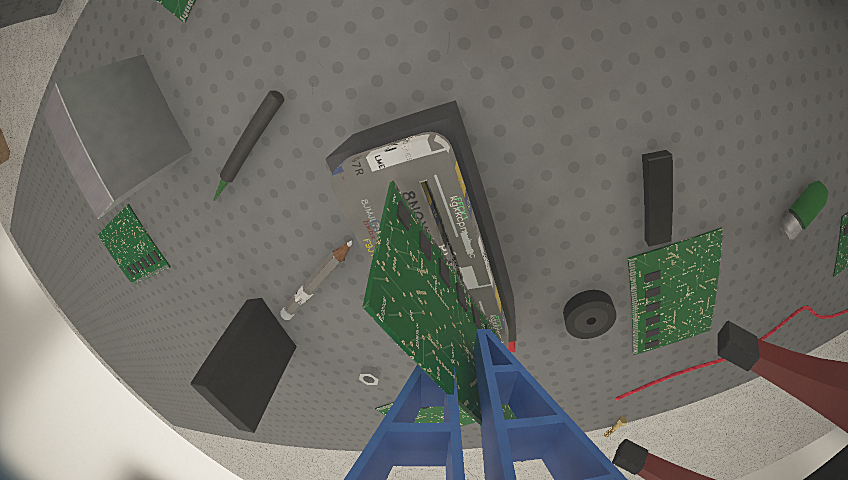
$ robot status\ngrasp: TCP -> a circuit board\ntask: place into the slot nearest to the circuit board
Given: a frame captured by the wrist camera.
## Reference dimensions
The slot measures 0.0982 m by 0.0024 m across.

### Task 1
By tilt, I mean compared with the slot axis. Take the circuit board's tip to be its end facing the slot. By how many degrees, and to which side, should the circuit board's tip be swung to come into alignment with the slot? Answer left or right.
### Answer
9 degrees, right
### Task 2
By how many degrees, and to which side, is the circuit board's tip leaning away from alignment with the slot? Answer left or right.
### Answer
9 degrees, left
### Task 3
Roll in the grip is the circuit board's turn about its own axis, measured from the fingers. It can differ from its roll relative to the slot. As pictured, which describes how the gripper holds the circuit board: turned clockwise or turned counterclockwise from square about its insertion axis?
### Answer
It's held turned counterclockwise from square.
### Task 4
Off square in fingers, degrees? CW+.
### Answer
-31°
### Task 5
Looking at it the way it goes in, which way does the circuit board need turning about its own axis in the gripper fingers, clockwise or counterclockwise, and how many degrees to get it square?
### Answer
31° clockwise
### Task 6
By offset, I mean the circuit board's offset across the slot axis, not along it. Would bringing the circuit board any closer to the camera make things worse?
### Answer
Yes
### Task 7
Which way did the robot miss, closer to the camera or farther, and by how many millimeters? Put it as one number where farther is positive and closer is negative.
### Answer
-6.1 mm
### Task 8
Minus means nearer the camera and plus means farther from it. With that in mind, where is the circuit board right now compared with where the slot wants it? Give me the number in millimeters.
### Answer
-6.1 mm
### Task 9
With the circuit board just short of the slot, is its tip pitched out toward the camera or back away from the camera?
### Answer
Back away from the camera
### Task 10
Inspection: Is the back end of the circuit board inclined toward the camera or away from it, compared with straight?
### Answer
The back end is inclined 3° toward the camera.
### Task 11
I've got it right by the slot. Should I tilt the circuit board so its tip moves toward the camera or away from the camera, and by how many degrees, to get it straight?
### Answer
Tip toward the camera, 3°
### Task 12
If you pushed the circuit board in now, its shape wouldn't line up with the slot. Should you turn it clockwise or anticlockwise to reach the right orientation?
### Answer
Turn it clockwise.
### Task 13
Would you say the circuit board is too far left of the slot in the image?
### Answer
Yes
